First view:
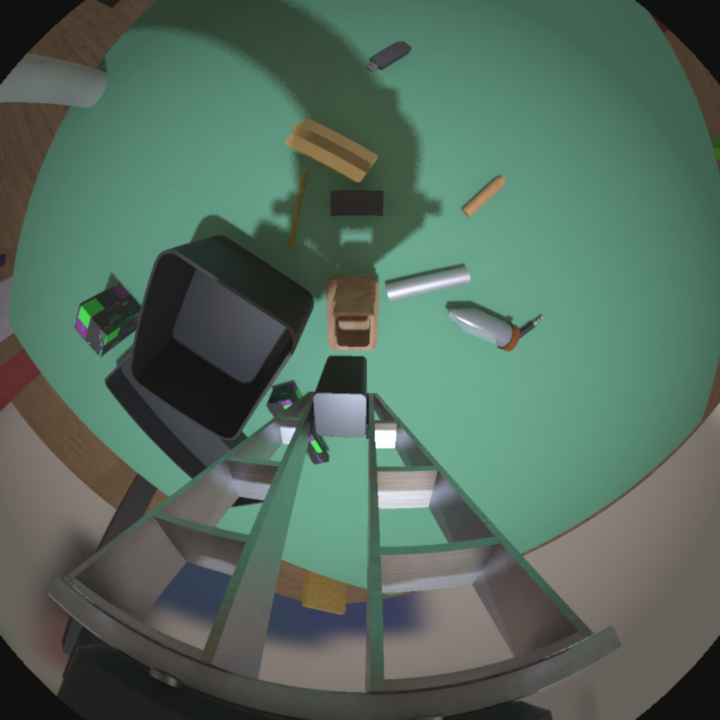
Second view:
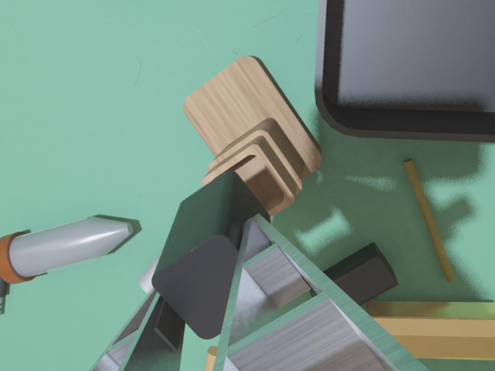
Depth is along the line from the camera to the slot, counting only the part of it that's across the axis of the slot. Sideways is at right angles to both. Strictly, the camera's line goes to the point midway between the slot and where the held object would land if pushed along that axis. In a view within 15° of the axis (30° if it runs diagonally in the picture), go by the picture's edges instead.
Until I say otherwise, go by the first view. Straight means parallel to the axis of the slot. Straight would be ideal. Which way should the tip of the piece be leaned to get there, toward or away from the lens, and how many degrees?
Toward the lens, 8.7°
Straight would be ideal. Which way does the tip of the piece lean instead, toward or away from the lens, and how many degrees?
Away from the lens, 8.7°
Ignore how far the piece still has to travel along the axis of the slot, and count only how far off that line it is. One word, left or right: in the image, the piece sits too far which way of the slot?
left
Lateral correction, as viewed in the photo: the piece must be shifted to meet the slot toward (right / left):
Right
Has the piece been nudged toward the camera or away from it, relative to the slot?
Away from it
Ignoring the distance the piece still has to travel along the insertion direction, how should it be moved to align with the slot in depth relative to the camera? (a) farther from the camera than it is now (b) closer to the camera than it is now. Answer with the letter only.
b
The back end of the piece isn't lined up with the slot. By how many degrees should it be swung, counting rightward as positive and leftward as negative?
+2.0°
